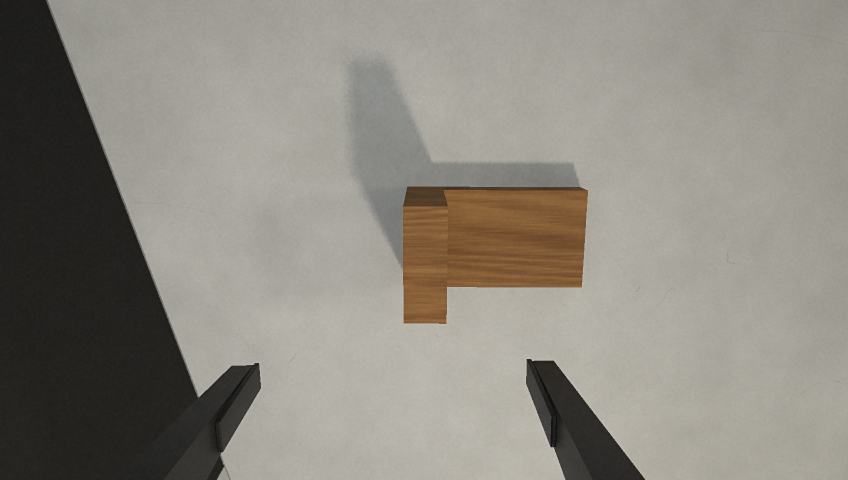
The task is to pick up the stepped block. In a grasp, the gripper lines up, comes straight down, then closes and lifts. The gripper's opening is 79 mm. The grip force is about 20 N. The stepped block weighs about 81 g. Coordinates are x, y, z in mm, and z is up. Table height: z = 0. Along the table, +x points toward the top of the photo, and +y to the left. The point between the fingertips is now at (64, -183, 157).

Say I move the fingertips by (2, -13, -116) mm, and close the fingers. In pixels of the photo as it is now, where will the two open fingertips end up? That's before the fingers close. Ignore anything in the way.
(350, 268) and (510, 265)

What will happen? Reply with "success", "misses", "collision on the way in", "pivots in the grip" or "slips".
success
